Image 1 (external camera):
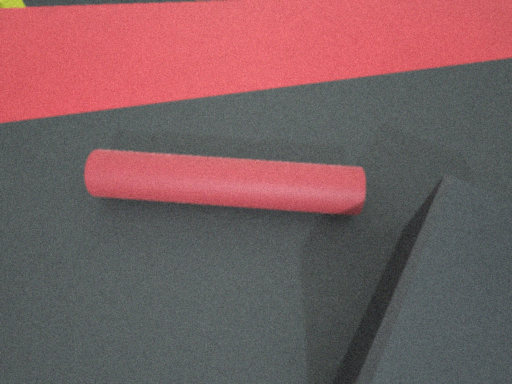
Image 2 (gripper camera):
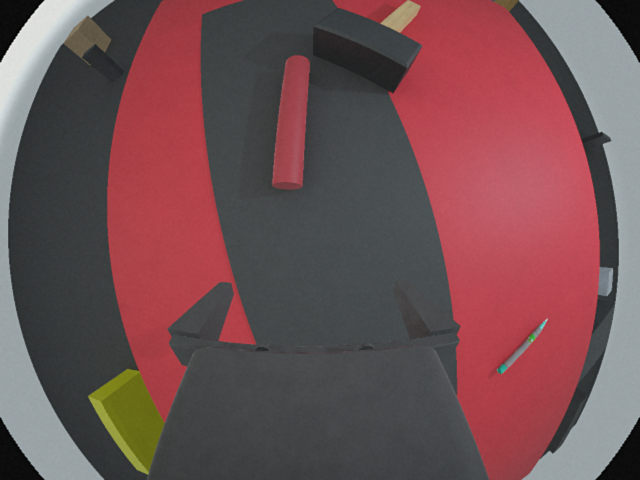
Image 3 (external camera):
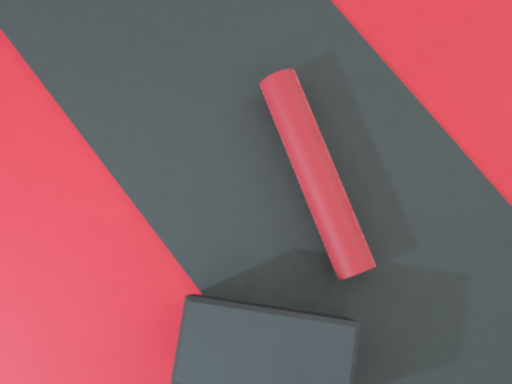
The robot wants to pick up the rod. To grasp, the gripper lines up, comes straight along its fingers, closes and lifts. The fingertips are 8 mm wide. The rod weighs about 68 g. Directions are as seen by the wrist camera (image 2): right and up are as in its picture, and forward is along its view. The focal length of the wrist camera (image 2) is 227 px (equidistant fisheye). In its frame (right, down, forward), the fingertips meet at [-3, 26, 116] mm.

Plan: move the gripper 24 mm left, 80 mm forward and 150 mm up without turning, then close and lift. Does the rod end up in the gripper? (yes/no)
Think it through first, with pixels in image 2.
Open fingertips: [247, 115] and [336, 112]
Their height above the table: 7 mm
Way in: clear.
The fingers overlap it by 22 mm from their tips.
Width at the pads: 25 mm
Once gripped, the pads press on it head-on.
Weight: about 68 g
Center of mass: [292, 114]
The pads can hold that.
Answer: yes
